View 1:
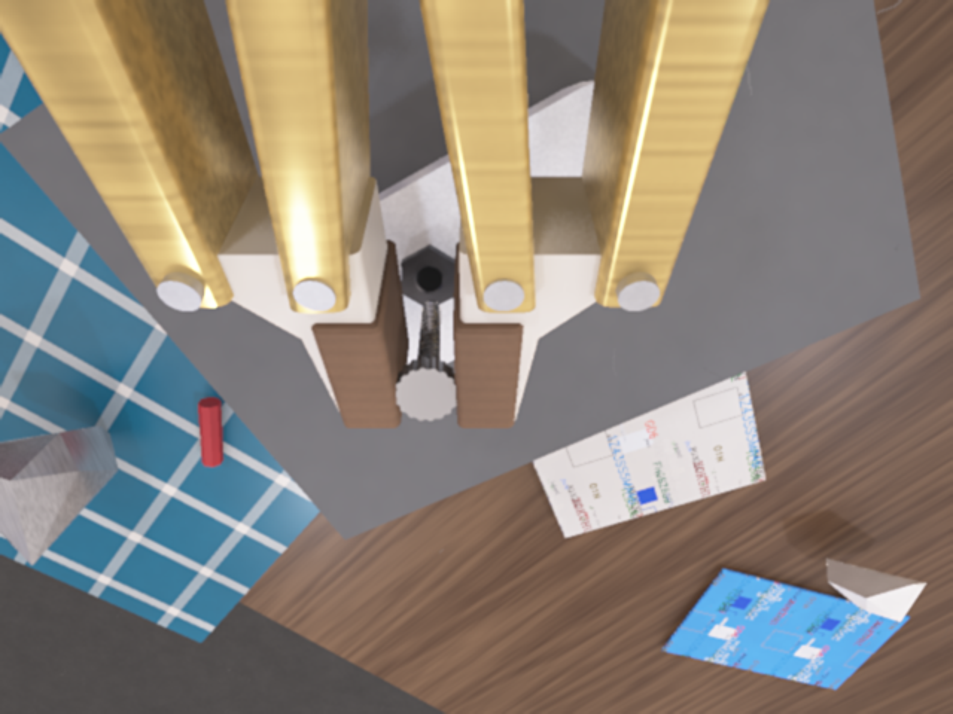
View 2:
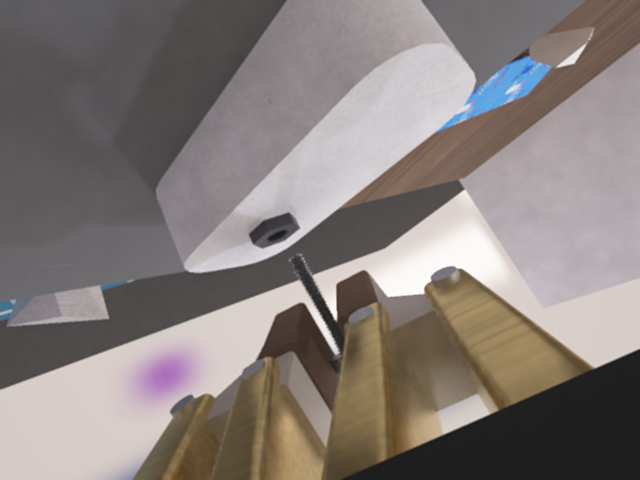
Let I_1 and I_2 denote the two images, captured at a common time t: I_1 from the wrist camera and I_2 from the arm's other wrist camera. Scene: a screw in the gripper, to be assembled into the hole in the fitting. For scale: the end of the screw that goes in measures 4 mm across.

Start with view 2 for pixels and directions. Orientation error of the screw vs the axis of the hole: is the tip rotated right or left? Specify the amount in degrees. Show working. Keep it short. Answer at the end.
Tip at (294, 257)
20 mm back along its center line: (333, 326)
If it were straight, that would be at (329, 329)
The difference has a component of 4.6 px right
At about 4.09 px/mm, that's 4.6 / 4.09 = 1.1 mm
Its tail end leans asin(1.1 / 20) = 3° that way, so its tip points left
So: 3 degrees left

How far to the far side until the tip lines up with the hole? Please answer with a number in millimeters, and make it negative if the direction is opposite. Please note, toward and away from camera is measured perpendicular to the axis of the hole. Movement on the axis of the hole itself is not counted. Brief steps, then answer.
View 2: tip at (294, 257), hole at (277, 236)
View 1: tip at (431, 309), hole at (429, 279)
Let g be the gap along the axis, d the offset away from view 2's camera, and s the offset to the right in view 2
s ≈ 1.6 mm
In view 2 it looks 6.7 mm out along the axis: 0.95 g + 0.31 d = 6.7
In view 1 it looks 5.5 mm out along the axis: 0.32 g + 0.95 d - 0.03 s = 5.5
Solving: g = 5.8 mm, d = 3.9 mm
So: -3.9

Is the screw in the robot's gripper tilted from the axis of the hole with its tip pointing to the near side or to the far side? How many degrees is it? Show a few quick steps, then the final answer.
If it were straight, the screw would be seen about 76° from end-on
It's seen about 80° from end-on
Its tail end leans 80 - 76 = 4° to the far side, so its tip points to the near side
So: 4 degrees to the near side

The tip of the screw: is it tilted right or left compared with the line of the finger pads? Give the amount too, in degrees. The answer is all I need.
3 degrees left
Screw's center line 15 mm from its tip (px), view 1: (429, 346)
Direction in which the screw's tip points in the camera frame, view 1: [-0.05, -0.51, 0.86]
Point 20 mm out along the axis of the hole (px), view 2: (312, 308)
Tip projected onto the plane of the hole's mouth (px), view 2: (285, 237)
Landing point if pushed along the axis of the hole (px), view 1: (433, 299)

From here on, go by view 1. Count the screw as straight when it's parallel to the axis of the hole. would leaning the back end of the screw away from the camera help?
no

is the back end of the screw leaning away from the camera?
yes
